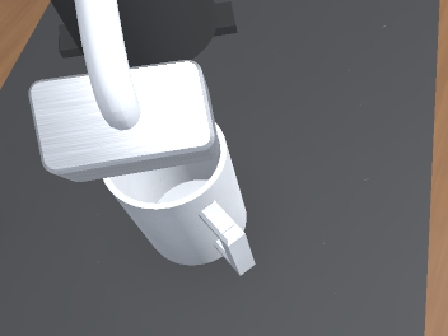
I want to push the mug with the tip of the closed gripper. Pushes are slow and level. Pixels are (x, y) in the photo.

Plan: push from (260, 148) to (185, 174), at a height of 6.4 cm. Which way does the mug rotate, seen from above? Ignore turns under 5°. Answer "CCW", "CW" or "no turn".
no turn
